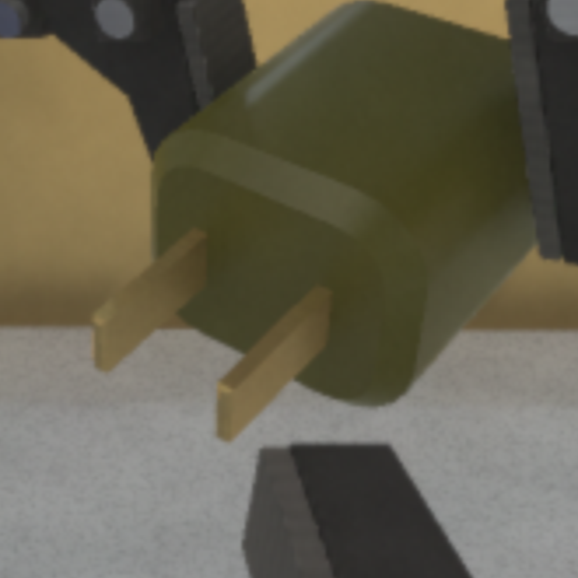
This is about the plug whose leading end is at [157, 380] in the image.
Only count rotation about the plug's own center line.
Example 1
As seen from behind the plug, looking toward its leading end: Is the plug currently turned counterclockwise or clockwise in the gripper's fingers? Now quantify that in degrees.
Counterclockwise, 17°
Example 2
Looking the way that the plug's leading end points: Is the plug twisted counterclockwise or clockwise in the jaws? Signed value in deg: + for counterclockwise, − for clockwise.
+17
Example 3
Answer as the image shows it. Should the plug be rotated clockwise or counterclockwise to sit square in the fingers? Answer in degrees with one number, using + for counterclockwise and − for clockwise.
+17
